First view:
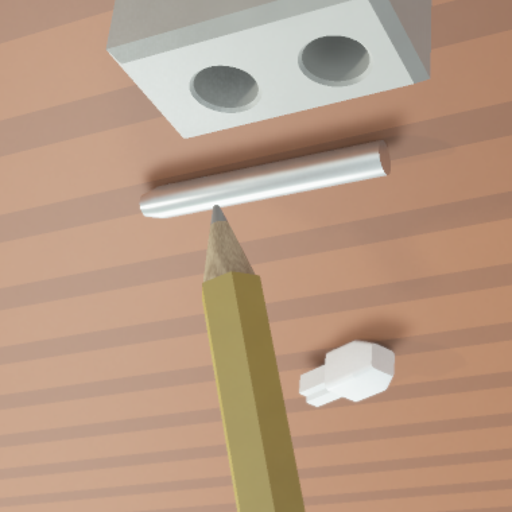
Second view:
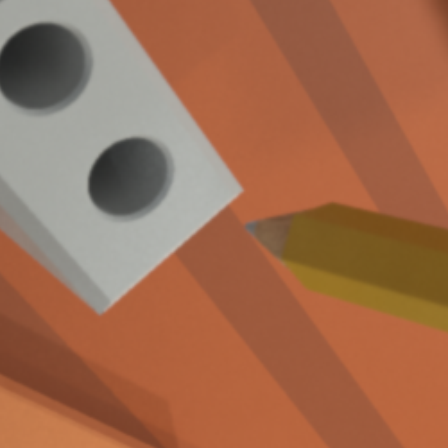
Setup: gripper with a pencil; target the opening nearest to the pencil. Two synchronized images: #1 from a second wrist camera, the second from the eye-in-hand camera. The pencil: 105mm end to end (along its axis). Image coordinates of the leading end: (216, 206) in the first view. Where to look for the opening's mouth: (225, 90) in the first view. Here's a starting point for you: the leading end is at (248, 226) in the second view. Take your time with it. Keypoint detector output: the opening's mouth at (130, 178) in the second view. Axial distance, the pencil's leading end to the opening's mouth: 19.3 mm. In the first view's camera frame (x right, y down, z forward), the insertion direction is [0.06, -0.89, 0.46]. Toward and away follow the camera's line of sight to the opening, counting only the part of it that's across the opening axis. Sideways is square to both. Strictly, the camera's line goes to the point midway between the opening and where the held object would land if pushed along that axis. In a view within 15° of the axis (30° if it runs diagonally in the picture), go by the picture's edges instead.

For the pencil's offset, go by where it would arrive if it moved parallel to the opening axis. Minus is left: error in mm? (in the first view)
0.7 mm
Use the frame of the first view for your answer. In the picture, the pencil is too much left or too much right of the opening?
Too much right
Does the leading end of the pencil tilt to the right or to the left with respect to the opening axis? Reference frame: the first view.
left
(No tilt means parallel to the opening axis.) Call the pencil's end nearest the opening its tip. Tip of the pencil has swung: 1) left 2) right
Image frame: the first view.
1
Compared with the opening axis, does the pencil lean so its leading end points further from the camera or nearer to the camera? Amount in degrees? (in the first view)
nearer, 1°
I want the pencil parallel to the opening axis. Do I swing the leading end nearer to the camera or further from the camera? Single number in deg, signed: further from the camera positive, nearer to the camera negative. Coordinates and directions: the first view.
1
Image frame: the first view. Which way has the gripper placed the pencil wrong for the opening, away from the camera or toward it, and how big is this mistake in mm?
Away from the camera, 4.4 mm.
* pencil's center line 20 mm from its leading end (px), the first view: (236, 320)
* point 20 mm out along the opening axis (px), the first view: (212, 193)
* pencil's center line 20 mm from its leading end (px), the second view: (349, 253)
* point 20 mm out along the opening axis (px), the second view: (218, 243)
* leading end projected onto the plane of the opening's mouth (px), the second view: (163, 166)
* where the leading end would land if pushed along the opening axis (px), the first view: (228, 107)
